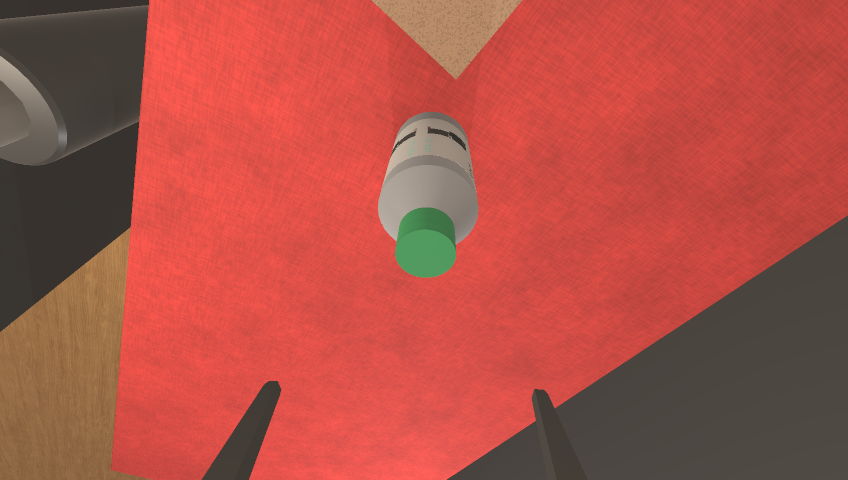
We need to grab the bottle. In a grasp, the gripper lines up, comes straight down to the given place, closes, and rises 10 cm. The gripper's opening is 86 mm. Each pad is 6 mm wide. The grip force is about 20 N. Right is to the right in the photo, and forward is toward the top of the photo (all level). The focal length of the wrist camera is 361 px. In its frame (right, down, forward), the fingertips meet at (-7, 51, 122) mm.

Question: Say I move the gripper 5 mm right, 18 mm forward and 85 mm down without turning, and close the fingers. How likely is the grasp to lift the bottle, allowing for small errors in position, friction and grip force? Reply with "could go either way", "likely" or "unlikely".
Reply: could go either way

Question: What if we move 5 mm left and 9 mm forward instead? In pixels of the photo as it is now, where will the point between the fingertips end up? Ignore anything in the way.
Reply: (388, 373)

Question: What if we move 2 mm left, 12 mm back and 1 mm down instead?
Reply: (399, 404)

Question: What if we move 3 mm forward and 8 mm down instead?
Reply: (406, 362)

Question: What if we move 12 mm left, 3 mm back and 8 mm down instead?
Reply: (372, 373)
